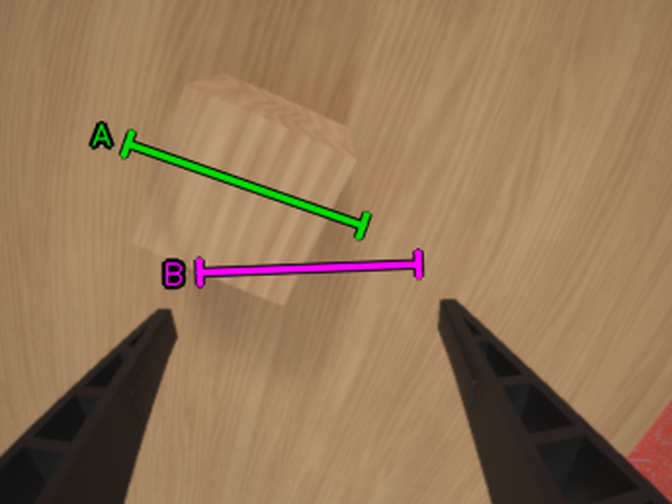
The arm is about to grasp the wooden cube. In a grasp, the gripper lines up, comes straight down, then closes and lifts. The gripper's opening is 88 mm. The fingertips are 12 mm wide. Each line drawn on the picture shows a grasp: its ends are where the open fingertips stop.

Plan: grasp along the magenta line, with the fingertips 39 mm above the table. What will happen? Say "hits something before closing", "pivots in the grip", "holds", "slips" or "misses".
slips
